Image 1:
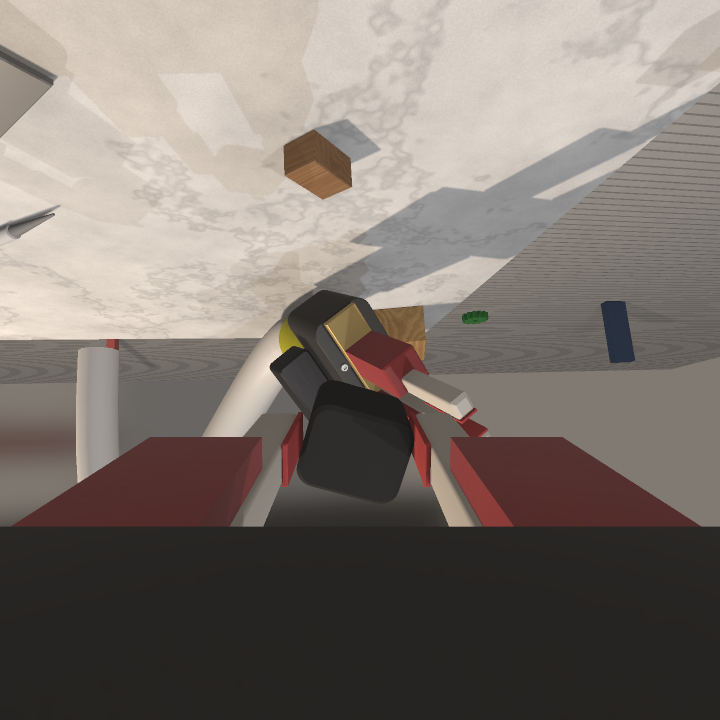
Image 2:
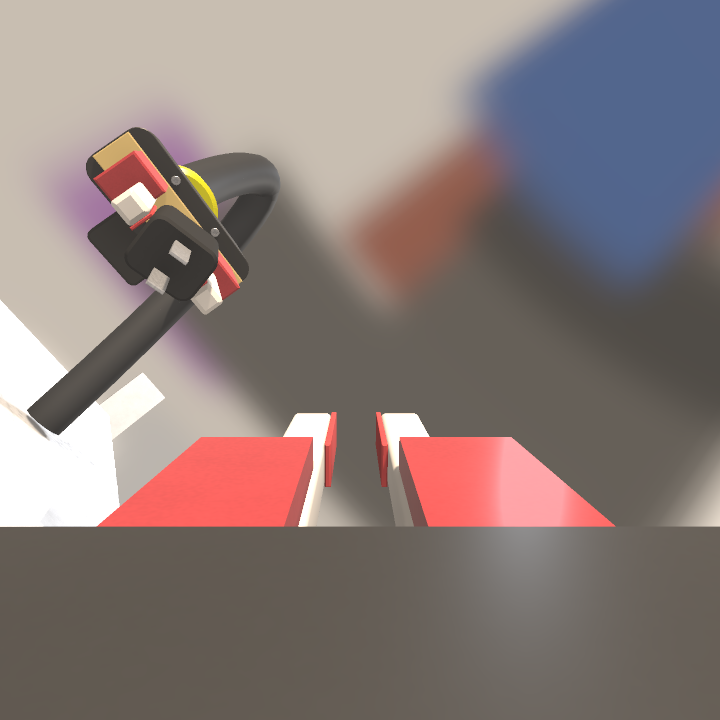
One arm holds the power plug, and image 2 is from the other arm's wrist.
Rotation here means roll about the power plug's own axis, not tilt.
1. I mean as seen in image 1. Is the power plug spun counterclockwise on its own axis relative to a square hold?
no
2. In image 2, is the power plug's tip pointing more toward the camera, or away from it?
toward
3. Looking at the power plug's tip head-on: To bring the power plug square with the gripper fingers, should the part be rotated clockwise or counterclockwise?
clockwise
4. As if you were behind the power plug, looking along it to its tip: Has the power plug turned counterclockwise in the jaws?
no
